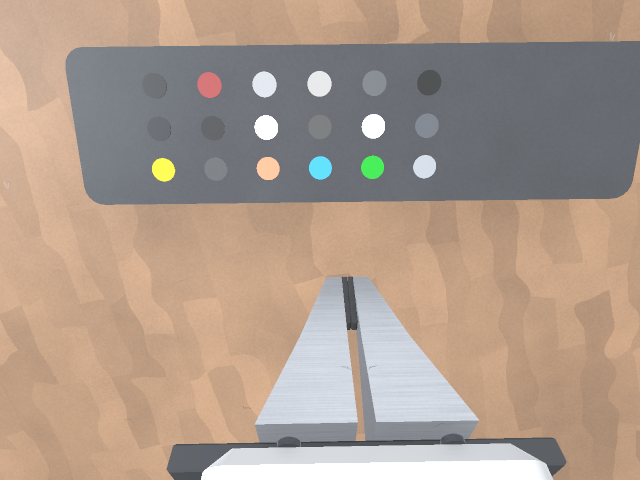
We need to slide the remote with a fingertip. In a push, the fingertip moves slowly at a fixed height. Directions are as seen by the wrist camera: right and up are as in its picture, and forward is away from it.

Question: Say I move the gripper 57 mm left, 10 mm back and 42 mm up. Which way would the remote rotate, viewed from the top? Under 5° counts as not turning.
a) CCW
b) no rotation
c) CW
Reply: c

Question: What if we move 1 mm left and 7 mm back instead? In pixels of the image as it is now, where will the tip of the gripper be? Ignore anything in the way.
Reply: (346, 282)

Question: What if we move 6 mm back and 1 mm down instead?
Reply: (348, 286)

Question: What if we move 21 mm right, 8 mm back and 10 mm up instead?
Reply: (409, 253)
